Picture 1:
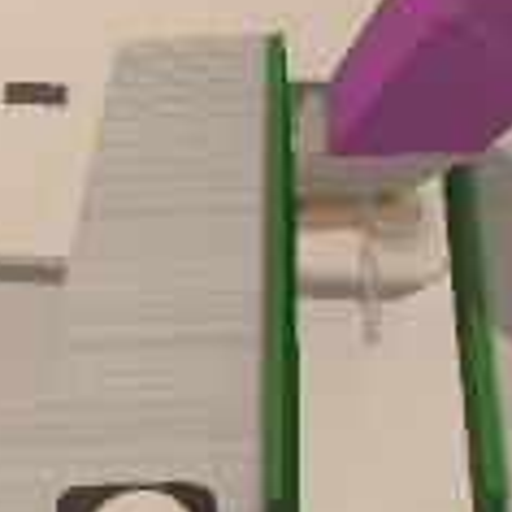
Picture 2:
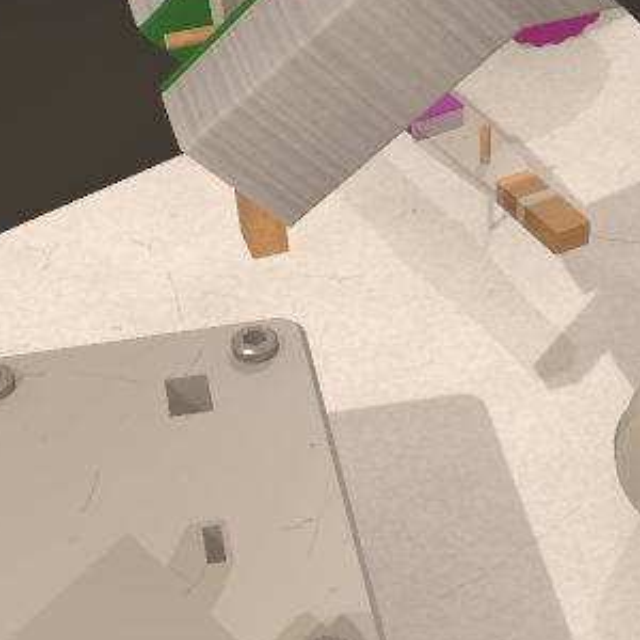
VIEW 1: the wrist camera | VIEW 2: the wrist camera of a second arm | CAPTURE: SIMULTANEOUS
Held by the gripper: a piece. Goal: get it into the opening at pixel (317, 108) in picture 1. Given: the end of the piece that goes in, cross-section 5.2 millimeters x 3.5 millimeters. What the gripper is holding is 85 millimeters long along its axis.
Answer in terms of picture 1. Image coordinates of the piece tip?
(321, 205)
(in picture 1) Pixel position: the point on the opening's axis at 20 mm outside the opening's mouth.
(329, 67)
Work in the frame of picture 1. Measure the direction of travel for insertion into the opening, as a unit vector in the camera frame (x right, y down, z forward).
[0.00, 0.23, 0.97]
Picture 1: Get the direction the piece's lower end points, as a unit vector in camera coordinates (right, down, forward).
[-0.08, 0.26, 0.96]
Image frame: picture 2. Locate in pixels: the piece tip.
(265, 243)
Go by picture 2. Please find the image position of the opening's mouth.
(188, 395)
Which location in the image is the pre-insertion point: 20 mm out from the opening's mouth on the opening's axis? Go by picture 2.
(166, 226)
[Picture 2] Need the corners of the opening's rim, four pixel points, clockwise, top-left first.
(164, 379), (206, 373), (213, 410), (170, 417)
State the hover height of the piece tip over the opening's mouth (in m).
0.017
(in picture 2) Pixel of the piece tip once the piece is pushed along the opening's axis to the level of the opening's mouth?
(277, 382)
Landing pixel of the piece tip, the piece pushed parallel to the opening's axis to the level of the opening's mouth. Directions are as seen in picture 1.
(312, 224)
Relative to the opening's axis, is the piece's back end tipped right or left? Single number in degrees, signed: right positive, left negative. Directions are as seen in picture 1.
4
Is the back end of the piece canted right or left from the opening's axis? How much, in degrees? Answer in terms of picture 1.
4 deg right
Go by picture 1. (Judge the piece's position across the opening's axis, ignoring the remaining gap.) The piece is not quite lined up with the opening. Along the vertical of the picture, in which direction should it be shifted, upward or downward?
Upward
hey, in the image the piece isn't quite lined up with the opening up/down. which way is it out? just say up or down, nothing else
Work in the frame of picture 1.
down
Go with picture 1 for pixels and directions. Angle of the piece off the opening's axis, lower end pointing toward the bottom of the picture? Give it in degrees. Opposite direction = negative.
2
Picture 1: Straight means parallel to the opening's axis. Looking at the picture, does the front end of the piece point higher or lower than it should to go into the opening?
lower
